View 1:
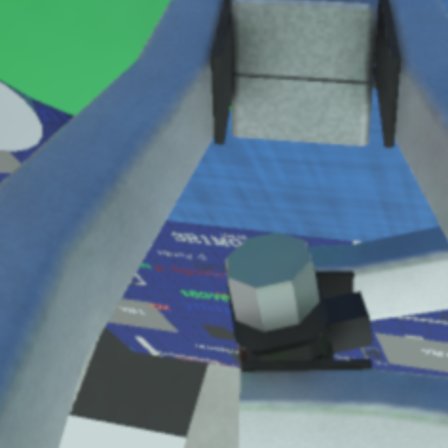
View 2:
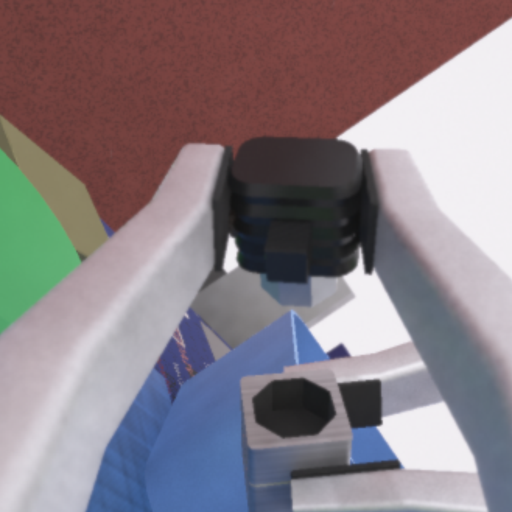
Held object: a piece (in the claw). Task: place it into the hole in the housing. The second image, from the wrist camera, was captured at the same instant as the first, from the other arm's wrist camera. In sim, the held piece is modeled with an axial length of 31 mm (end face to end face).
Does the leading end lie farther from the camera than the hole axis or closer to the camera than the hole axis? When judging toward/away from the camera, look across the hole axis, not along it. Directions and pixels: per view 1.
Closer

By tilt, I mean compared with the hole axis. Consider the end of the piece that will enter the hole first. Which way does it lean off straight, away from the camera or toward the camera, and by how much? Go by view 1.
Toward the camera, 4°

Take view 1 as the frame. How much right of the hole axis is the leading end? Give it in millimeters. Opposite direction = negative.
-6.4

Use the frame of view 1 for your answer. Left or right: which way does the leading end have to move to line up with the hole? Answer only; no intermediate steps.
Right

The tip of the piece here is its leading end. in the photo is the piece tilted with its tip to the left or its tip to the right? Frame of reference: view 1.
left
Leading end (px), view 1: (268, 258)
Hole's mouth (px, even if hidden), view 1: (306, 112)
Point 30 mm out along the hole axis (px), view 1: (301, 256)
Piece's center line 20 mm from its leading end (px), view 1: (283, 339)
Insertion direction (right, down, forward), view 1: [0.03, -0.93, -0.37]
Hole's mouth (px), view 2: (293, 406)
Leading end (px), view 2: (300, 281)
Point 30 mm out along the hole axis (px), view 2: (296, 298)
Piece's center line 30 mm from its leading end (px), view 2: (295, 165)
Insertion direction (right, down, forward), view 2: [-0.02, 0.88, 0.47]
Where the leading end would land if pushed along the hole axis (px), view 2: (297, 386)
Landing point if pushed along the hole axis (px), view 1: (269, 114)

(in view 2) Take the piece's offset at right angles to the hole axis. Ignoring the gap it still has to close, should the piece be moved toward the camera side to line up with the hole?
Yes

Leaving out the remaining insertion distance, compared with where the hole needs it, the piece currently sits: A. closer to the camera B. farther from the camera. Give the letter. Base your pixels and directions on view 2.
B
